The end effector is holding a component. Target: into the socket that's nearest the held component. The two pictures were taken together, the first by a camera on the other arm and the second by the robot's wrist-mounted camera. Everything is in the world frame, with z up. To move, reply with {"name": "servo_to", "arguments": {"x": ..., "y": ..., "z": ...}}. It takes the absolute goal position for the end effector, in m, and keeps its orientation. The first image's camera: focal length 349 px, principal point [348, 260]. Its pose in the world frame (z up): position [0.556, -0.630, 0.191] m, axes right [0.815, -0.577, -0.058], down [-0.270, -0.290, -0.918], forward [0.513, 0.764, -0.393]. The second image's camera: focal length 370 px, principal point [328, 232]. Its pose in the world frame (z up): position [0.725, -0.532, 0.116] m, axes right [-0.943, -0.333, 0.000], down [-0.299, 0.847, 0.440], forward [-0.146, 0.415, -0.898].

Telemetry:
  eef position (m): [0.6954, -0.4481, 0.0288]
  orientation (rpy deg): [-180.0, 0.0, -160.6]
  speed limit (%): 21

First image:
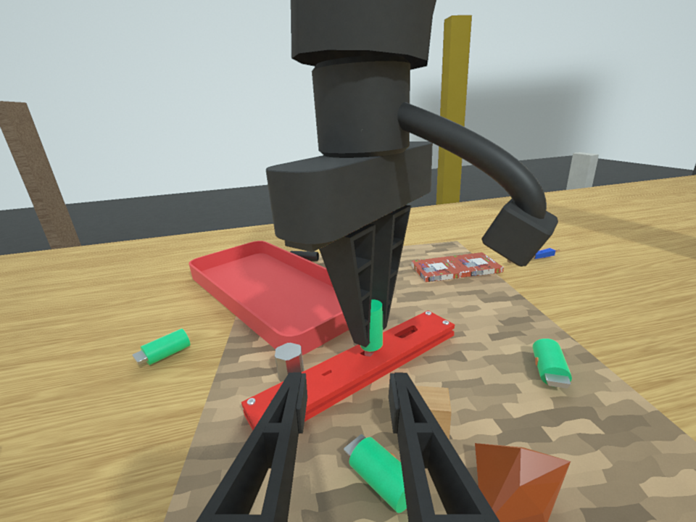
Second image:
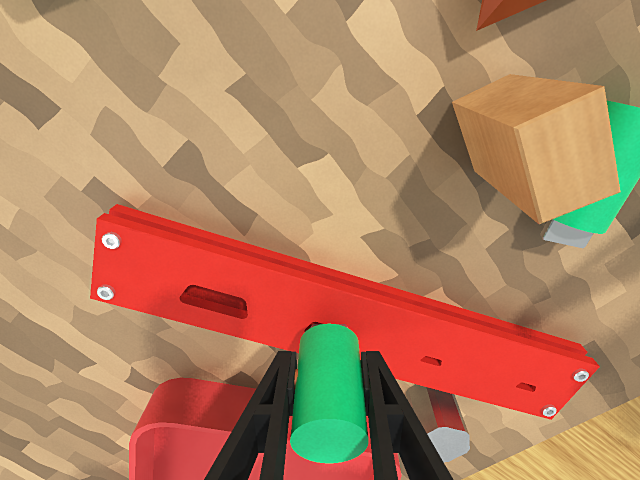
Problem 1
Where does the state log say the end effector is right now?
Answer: [0.6954, -0.4481, 0.0288]
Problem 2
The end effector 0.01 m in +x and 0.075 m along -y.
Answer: {"name": "servo_to", "arguments": {"x": 0.7054, "y": -0.5231, "z": 0.0288}}
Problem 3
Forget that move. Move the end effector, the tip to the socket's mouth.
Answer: {"name": "servo_to", "arguments": {"x": 0.6949, "y": -0.4462, "z": 0.0286}}
